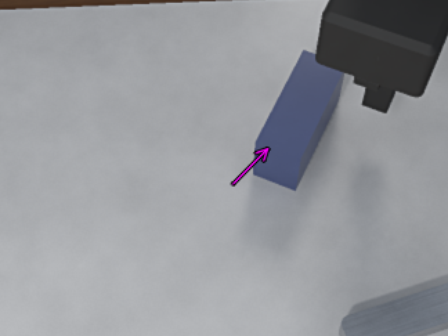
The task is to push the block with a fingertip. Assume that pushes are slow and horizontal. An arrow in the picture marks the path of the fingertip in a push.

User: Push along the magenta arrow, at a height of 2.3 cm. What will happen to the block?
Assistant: It slides along with almost no turn.
